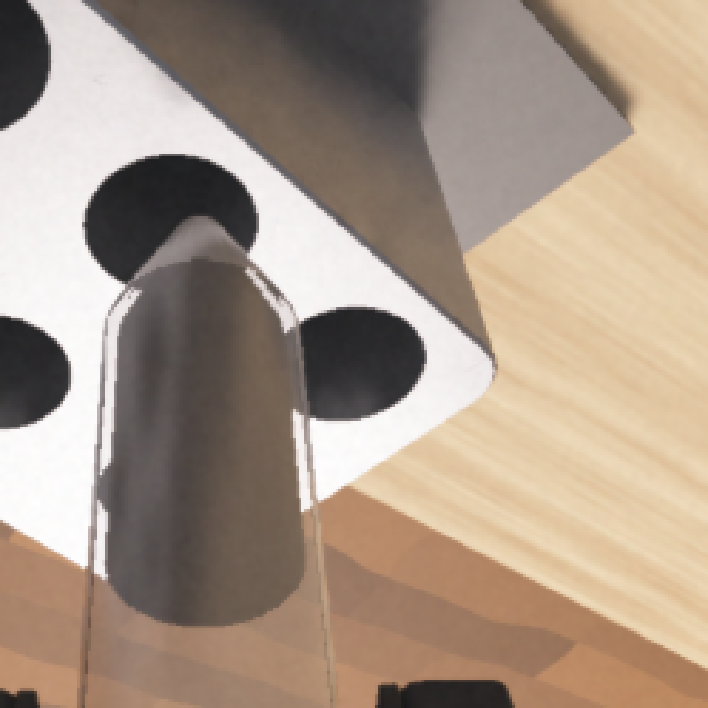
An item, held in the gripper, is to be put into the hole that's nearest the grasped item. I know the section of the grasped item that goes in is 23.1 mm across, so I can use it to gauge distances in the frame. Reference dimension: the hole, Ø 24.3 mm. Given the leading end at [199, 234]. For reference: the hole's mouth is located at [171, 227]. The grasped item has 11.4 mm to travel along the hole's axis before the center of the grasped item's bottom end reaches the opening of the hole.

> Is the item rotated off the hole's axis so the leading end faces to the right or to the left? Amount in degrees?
2° right
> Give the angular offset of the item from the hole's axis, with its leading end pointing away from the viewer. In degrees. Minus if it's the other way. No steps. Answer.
1
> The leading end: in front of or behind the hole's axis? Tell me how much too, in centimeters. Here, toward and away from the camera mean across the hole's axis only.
0.72 cm in front
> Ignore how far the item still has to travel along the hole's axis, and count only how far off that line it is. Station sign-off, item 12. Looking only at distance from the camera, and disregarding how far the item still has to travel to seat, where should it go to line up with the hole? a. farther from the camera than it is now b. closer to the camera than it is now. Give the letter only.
a
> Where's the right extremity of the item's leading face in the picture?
[221, 232]
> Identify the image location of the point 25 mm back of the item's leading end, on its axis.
[201, 363]
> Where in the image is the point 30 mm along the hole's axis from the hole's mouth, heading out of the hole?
[179, 375]
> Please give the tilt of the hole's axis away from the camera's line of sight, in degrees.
37
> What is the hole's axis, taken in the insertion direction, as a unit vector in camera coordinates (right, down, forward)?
[-0.05, -0.68, 0.73]
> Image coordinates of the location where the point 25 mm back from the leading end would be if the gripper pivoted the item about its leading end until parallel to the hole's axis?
[210, 366]
